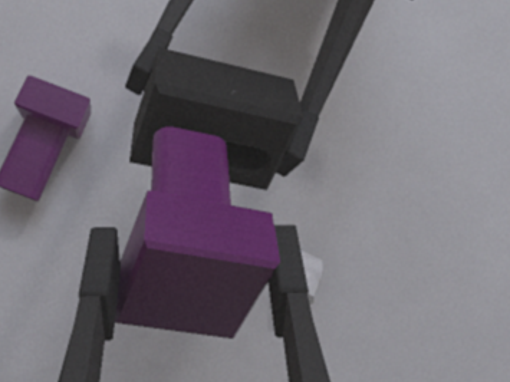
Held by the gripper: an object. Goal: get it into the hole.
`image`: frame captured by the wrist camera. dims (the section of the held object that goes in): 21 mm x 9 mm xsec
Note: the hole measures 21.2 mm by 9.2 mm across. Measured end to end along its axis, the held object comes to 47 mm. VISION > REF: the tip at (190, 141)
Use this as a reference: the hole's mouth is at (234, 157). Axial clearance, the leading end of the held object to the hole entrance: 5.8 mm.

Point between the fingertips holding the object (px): (193, 248)
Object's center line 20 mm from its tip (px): (191, 198)
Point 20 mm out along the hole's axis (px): (239, 209)
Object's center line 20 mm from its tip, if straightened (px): (190, 195)
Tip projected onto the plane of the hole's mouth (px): (189, 128)
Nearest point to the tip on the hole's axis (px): (235, 171)

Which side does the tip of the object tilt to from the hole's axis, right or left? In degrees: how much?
0.6° left

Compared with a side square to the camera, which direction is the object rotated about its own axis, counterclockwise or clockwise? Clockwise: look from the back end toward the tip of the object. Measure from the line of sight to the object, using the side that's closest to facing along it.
Clockwise

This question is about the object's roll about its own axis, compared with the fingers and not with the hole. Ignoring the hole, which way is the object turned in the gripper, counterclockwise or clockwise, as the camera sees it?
It's turned clockwise in the gripper.

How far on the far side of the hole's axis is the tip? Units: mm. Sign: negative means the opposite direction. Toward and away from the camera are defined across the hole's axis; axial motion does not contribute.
-12.4

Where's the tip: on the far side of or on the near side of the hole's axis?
Near side

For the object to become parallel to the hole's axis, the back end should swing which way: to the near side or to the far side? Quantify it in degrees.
2.8° to the near side

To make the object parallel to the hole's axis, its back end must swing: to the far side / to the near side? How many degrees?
2.8° to the near side
